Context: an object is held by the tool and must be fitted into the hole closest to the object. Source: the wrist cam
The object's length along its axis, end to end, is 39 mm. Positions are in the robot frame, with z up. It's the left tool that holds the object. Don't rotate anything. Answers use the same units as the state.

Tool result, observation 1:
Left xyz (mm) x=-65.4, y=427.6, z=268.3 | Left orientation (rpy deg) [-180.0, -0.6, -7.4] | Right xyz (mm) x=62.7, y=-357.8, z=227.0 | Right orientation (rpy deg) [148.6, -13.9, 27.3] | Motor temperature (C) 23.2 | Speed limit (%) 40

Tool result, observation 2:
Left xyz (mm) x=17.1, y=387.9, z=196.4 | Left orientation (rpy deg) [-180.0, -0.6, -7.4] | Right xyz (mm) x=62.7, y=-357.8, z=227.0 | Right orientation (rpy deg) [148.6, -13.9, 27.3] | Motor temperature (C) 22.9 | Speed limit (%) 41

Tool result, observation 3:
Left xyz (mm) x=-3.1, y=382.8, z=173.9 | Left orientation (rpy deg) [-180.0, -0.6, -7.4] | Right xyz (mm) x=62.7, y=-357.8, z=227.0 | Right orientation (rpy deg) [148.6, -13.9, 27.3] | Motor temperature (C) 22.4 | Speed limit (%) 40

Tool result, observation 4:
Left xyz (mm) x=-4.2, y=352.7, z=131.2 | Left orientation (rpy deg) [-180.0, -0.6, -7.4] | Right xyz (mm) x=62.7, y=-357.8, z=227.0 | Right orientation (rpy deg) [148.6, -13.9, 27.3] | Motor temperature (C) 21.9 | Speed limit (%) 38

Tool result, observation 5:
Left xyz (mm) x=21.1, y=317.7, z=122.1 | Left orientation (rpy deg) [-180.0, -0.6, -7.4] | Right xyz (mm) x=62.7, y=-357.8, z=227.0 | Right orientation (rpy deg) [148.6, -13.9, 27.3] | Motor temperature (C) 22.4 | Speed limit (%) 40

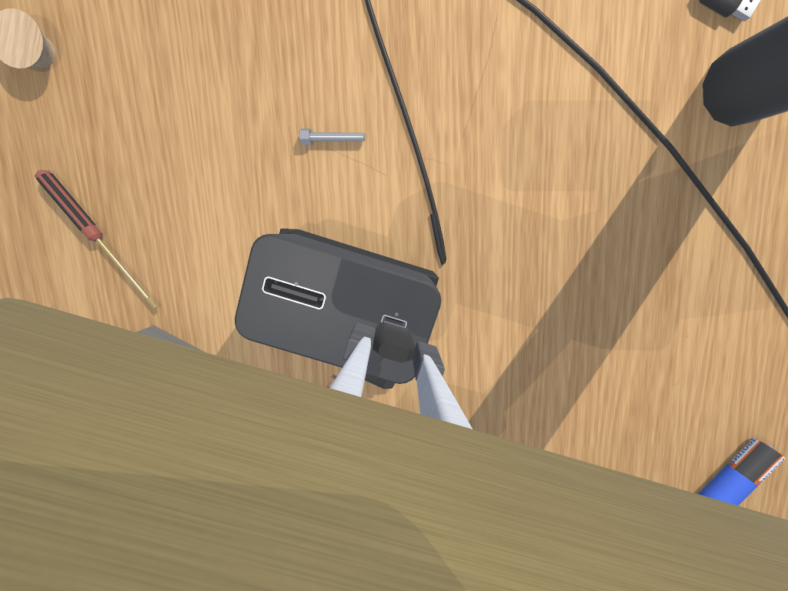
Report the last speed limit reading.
40%
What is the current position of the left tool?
x=21.1, y=317.7, z=122.1
